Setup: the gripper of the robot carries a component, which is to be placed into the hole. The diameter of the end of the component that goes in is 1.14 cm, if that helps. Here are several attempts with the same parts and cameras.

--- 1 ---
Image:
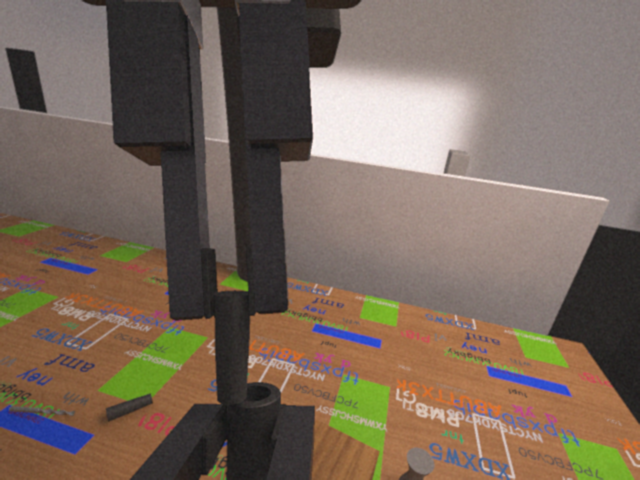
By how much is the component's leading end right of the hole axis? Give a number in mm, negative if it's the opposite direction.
-8
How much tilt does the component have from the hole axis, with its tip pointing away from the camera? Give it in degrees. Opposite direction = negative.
0.0
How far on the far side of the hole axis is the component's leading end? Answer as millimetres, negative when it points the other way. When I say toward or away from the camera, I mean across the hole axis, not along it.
-5
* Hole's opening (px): (254, 393)
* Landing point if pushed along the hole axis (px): (231, 401)
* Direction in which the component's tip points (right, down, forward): [-0.02, 1.00, 0.05]

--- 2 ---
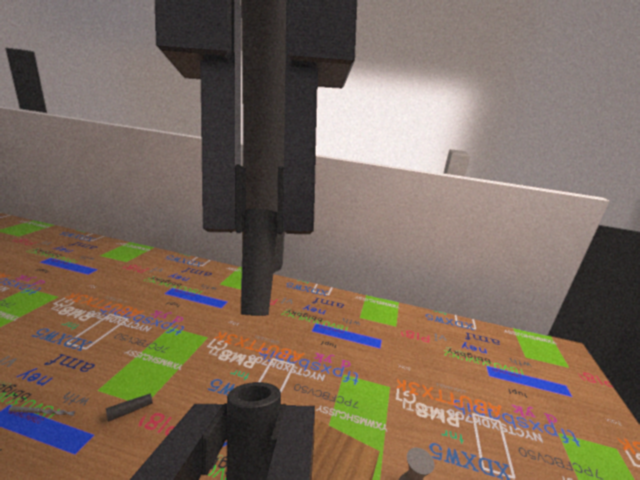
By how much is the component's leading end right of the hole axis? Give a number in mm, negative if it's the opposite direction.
0
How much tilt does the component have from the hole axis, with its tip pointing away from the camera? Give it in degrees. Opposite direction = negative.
-8.7
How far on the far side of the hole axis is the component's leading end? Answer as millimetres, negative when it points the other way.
-4
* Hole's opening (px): (254, 393)
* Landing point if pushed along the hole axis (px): (253, 398)
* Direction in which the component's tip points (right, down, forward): [-0.05, 0.99, -0.11]

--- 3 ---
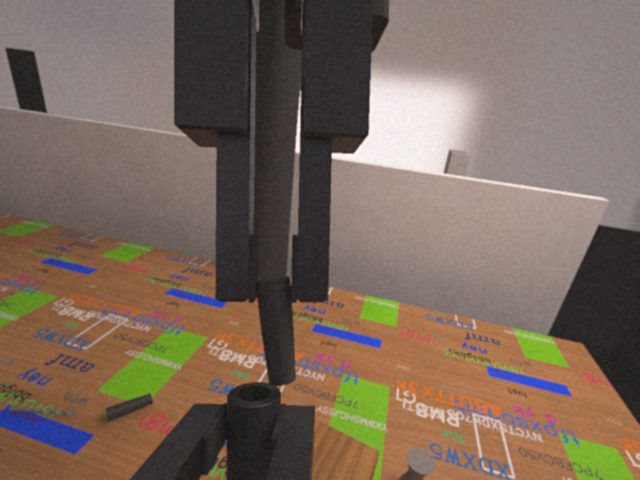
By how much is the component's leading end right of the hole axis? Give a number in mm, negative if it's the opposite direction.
10
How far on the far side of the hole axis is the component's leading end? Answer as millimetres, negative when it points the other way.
-4
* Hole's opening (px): (254, 393)
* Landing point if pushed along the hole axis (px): (282, 396)
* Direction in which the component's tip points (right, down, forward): [0.09, 0.99, 0.06]

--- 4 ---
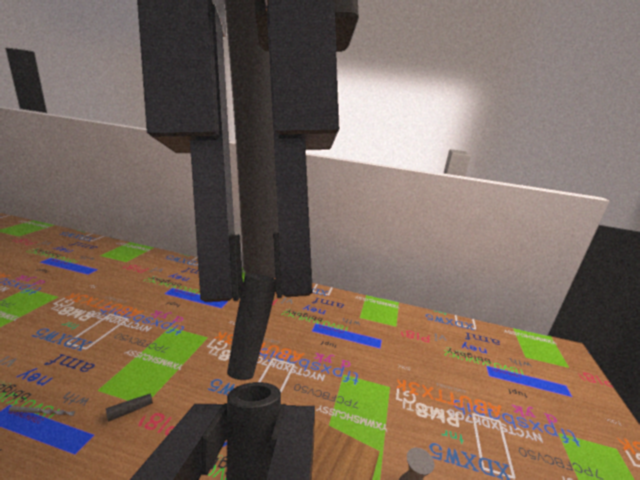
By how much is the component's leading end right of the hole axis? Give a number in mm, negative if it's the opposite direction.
-5
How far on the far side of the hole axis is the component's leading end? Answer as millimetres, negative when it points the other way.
2
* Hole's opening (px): (254, 393)
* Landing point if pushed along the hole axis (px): (240, 392)
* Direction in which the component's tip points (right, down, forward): [-0.22, 0.97, 0.04]

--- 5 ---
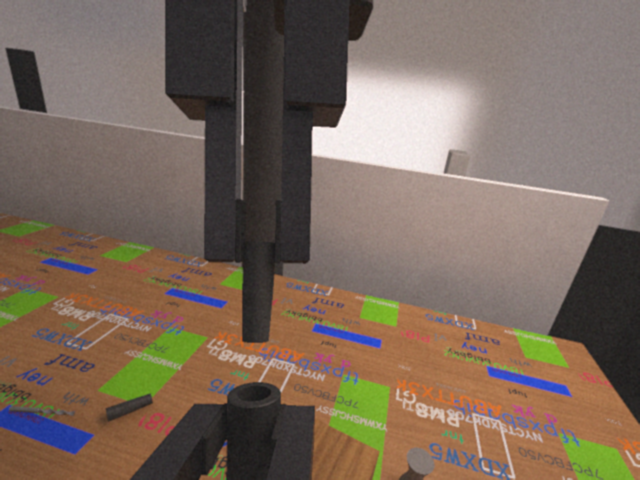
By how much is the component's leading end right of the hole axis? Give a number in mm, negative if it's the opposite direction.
0
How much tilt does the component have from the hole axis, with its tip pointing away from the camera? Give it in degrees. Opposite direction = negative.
-7.7
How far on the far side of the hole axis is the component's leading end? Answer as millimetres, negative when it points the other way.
2
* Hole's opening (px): (254, 393)
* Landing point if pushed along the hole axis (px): (254, 390)
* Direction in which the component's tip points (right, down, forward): [-0.03, 1.00, -0.09]

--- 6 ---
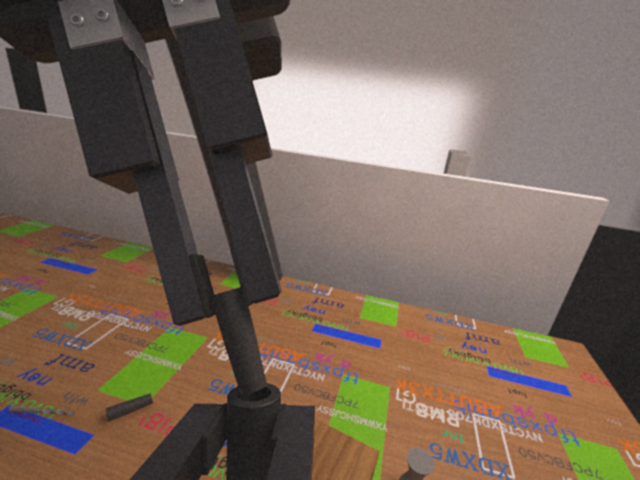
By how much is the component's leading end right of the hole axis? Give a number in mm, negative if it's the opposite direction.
0
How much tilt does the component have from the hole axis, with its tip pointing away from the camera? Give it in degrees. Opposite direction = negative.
-8.5
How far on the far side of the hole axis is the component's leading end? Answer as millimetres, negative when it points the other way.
-2
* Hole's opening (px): (254, 393)
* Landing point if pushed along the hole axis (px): (253, 395)
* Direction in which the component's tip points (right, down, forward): [0.28, 0.96, -0.03]

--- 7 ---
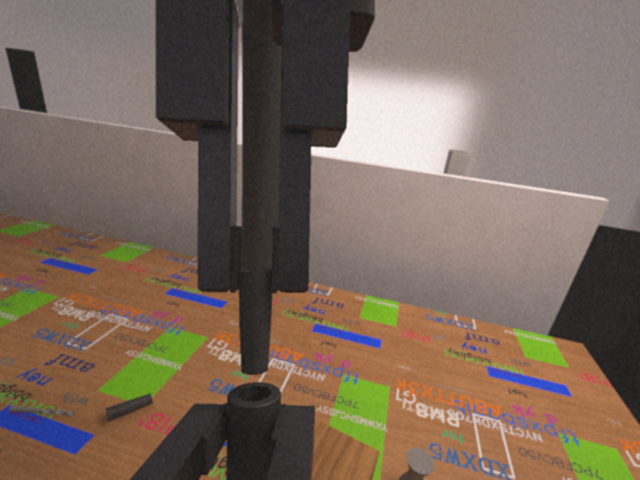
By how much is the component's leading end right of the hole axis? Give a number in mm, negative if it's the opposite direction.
0
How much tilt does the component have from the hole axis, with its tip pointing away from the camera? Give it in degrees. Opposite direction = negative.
0.0
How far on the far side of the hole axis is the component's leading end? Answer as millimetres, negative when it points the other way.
0
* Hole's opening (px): (254, 393)
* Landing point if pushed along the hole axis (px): (254, 393)
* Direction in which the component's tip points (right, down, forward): [-0.02, 1.00, 0.05]

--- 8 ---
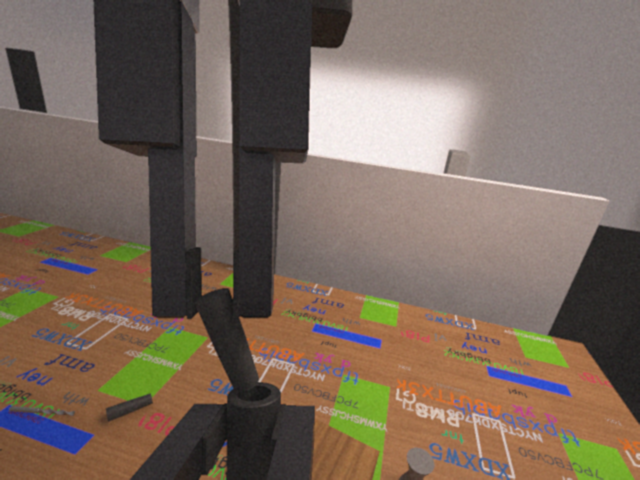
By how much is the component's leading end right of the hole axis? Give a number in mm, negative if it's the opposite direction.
-3
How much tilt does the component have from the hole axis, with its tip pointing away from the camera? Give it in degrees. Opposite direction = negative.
8.3
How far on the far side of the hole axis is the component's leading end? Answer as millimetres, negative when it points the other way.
3
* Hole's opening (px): (254, 393)
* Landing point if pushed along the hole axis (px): (246, 390)
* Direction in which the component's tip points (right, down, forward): [0.27, 0.93, 0.25]
